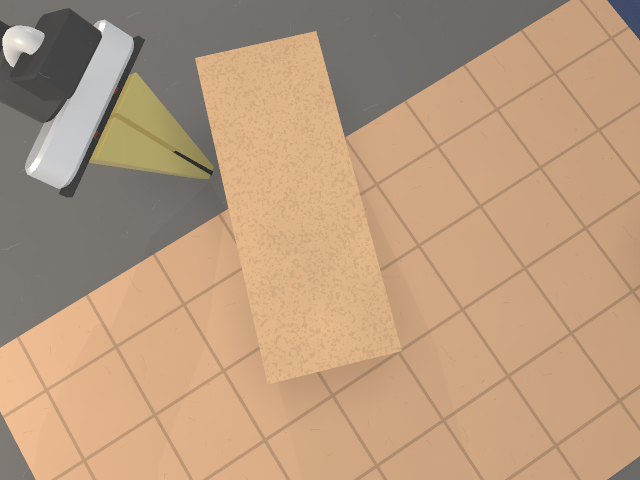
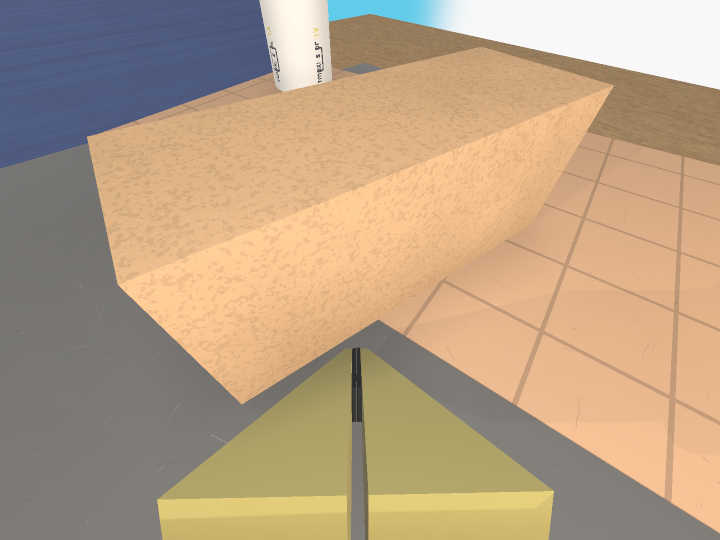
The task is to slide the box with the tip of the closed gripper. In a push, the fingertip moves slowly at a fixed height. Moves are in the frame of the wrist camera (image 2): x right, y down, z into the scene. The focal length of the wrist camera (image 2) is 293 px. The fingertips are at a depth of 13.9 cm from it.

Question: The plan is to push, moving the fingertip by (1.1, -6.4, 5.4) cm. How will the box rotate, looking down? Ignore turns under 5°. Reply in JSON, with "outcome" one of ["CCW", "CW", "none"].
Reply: {"outcome": "CW"}

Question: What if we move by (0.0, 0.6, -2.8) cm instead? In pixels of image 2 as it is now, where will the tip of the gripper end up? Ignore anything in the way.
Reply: (355, 400)

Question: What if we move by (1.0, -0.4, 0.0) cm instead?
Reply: (377, 352)

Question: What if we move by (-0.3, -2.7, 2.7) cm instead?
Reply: (352, 299)

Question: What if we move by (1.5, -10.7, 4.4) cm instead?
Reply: (382, 167)

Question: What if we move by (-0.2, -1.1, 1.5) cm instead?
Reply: (353, 330)
